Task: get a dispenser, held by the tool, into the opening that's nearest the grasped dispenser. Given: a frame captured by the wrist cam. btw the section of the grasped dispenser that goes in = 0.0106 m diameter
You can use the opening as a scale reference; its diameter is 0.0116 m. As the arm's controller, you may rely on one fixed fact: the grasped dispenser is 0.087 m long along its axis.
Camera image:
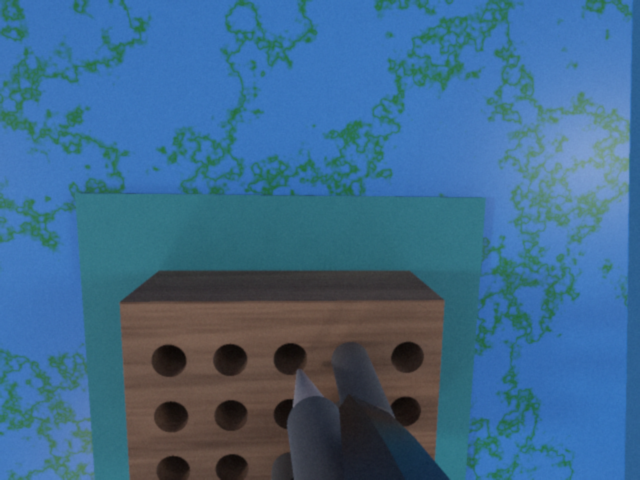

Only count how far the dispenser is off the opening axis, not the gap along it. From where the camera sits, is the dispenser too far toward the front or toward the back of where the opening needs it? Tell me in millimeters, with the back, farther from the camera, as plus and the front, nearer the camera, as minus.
+2.0 mm
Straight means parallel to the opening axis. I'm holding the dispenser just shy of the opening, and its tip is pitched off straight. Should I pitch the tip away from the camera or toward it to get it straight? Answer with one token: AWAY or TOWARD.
TOWARD
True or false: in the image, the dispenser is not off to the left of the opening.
True
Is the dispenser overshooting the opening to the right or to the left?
right
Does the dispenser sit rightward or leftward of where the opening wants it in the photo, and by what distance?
Rightward, 2.9 mm
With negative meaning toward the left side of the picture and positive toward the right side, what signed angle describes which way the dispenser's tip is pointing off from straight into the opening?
-3°
